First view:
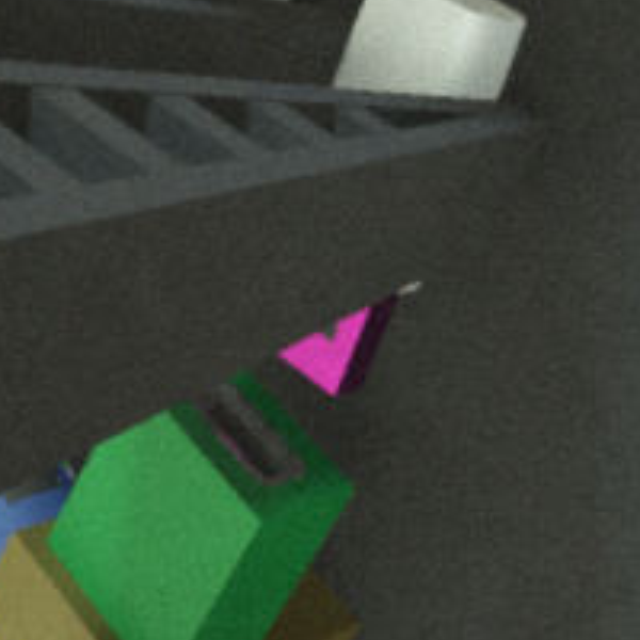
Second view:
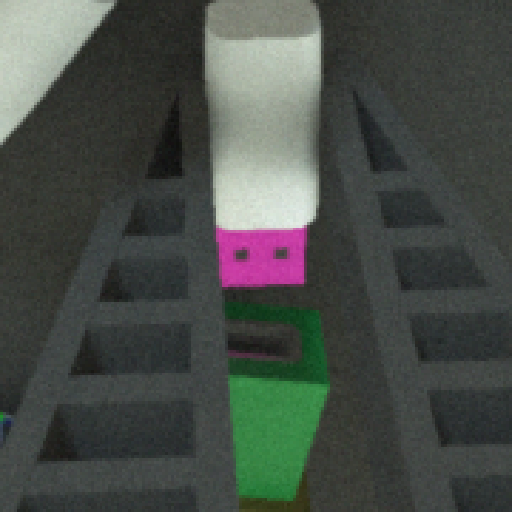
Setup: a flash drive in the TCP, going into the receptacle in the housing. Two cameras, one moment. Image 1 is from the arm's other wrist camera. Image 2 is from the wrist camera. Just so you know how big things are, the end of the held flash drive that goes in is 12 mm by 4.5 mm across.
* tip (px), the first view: (305, 363)
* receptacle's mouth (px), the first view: (245, 431)
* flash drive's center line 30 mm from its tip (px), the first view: (412, 97)
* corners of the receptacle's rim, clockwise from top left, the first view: (190, 394), (226, 385), (300, 468), (265, 480)
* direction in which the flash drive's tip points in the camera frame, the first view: [-0.38, 0.89, 0.24]
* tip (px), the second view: (259, 275)
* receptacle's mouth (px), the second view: (249, 339)
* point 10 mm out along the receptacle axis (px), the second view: (263, 287)
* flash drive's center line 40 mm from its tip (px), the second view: (262, 26)
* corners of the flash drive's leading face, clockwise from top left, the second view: (215, 266), (301, 262), (304, 285), (216, 288)
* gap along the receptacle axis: 8.5 mm
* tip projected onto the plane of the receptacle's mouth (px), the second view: (247, 319)
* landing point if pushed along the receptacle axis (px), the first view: (270, 424)
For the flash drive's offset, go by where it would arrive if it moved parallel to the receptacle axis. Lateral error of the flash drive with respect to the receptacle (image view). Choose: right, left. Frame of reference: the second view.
Left
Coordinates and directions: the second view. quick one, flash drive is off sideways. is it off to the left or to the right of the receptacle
to the left
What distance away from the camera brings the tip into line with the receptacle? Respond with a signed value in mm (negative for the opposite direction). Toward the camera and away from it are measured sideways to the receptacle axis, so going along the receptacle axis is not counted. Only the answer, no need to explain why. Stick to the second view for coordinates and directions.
-3.6
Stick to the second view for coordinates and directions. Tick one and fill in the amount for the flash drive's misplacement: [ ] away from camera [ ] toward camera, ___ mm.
Away from camera, 3.6 mm
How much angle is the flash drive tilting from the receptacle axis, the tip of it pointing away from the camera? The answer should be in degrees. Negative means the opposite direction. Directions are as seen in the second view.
0
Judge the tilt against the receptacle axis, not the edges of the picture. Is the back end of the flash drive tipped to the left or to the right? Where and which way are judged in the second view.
left
